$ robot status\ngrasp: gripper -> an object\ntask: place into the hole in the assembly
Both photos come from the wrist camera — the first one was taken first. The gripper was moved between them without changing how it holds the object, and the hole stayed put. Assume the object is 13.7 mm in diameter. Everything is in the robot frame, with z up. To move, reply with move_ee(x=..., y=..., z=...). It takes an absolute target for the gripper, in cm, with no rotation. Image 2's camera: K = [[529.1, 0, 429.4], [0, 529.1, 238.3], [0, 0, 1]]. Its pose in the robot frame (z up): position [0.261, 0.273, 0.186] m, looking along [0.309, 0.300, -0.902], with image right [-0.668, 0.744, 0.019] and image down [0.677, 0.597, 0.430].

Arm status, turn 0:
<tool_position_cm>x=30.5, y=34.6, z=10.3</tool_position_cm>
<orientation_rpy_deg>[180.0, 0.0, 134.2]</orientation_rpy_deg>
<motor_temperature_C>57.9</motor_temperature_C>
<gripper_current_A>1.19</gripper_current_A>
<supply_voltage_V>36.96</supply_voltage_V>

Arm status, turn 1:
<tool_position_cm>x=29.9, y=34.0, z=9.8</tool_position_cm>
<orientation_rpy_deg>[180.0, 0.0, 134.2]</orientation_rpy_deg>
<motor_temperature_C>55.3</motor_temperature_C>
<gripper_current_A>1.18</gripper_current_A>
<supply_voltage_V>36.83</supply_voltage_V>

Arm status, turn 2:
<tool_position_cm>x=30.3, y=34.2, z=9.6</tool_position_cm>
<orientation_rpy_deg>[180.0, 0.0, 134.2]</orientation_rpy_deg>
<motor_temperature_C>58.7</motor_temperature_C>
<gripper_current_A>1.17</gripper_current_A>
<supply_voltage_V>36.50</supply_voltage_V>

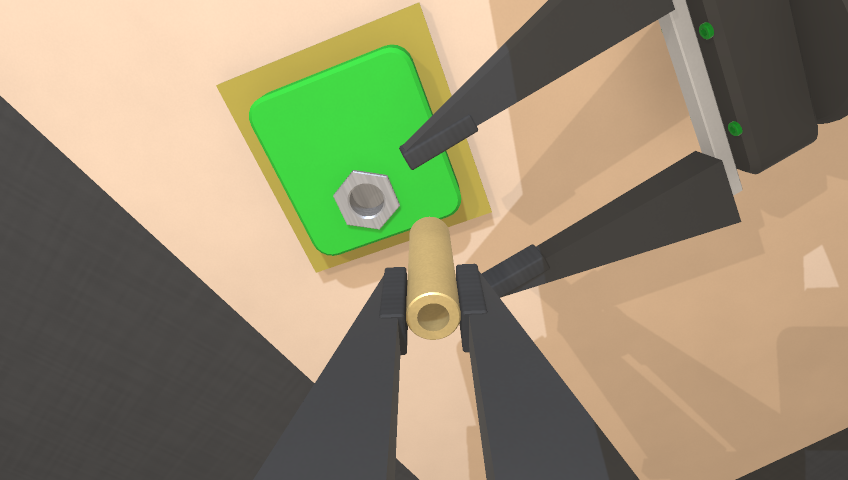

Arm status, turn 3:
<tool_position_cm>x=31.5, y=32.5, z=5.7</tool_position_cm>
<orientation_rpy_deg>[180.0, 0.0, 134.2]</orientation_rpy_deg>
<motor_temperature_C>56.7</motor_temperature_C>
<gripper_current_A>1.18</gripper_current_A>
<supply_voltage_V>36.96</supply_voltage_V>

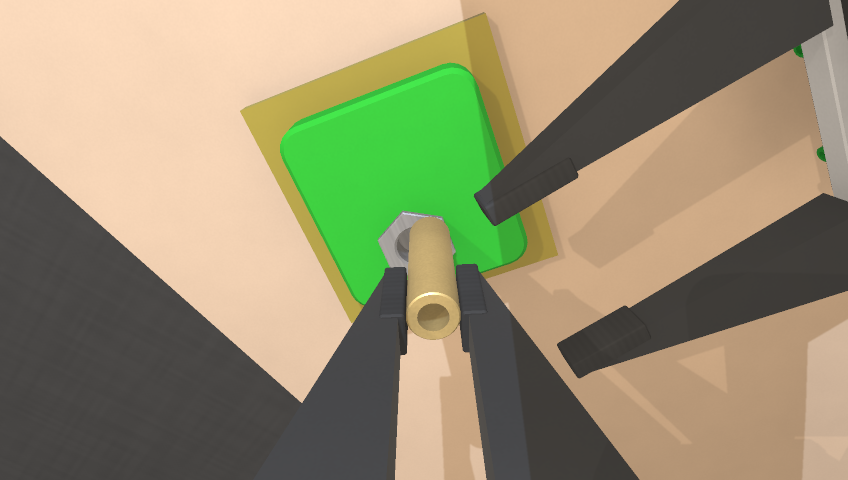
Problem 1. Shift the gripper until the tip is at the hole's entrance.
move_ee(x=32.2, y=32.5, z=5.5)
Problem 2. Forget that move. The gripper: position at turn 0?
x=30.5, y=34.6, z=10.3
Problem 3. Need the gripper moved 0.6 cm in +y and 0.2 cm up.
move_ee(x=31.5, y=33.1, z=5.9)
